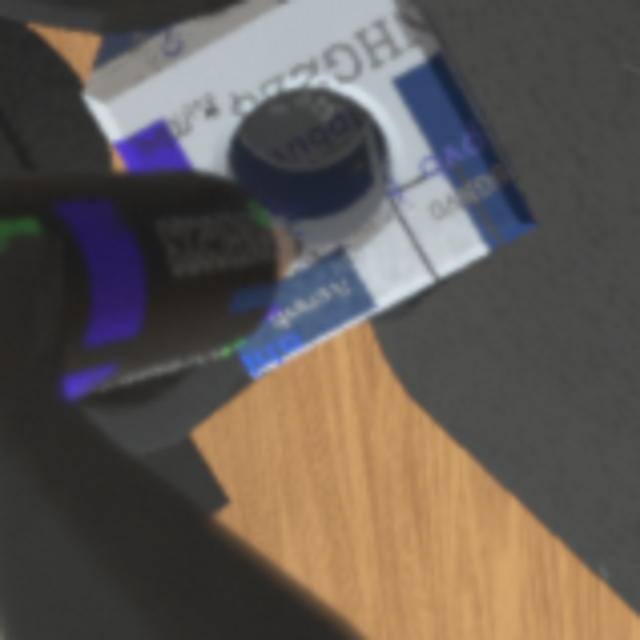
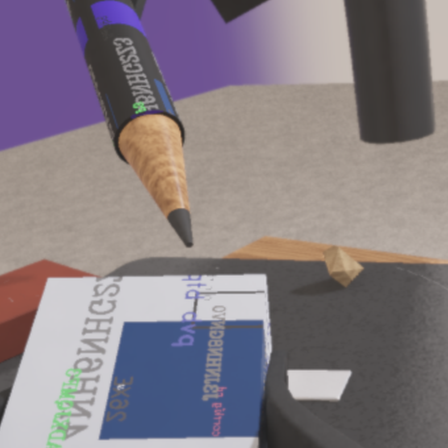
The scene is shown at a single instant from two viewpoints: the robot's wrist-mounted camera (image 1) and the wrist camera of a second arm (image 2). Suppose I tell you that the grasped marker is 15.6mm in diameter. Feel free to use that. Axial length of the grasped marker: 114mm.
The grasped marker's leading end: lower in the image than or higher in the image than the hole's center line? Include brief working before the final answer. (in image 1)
Leading end at (295, 248), hole at (308, 170)
Gap along the axis ≈ 22.2 mm
Pushed straight in, it lands at (291, 188)
Its miss has a component of 18.0 px toward the bottom of the picture
Scale that way ≈ 9.48 px/mm
Offset = 18.0 / 9.48 = 1.9 mm
Final answer: Lower
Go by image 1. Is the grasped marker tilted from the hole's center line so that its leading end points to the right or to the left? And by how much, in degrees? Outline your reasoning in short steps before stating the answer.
Leading end at (295, 248)
50 mm back along its center line: (109, 276)
If it were straight, that would be at (307, 437)
The difference has a component of 198.4 px to the left
At about 13.73 px/mm, that's 198.4 / 13.73 = 14.5 mm
Its tail end leans asin(14.5 / 50) = 17° that way, so its leading end points to the right
Final answer: Right, 17°
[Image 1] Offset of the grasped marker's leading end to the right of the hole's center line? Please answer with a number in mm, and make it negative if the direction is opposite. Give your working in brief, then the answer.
Leading end at (295, 248), hole at (308, 170)
Gap along the axis ≈ 22.2 mm
Pushed straight in, it lands at (291, 188)
Its miss has a component of 17.0 px to the left
Scale that way ≈ 9.85 px/mm
Offset = 17.0 / 9.85 = 1.7 mm
Final answer: -1.7
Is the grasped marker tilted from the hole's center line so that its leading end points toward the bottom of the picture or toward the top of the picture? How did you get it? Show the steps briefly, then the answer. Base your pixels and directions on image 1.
Leading end at (295, 248)
50 mm back along its center line: (109, 276)
If it were straight, that would be at (307, 437)
The difference has a component of 145.8 px toward the top of the picture
At about 12.96 px/mm, that's 145.8 / 12.96 = 11.2 mm
Its tail end leans asin(11.2 / 50) = 13° that way, so its leading end points toward the bottom of the picture
Final answer: Down
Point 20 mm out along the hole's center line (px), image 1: (313, 222)
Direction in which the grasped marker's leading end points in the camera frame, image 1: [0.29, -0.02, 0.96]
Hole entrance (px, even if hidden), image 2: (174, 337)
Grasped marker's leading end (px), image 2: (189, 245)
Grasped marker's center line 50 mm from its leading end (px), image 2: (131, 90)
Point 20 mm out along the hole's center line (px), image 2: (185, 261)
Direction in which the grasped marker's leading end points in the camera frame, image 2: [0.35, 0.77, -0.54]
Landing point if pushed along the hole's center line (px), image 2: (177, 327)
